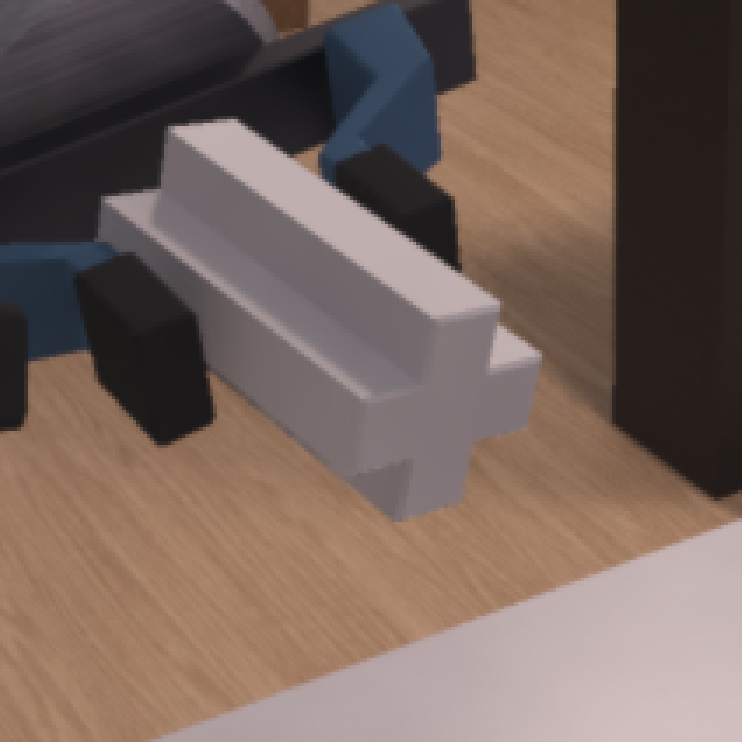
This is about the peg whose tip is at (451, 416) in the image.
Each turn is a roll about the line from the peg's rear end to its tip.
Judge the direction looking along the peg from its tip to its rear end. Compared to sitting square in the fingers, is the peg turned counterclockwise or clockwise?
Clockwise
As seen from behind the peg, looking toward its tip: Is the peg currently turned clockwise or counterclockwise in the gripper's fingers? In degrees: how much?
Counterclockwise, 18 deg
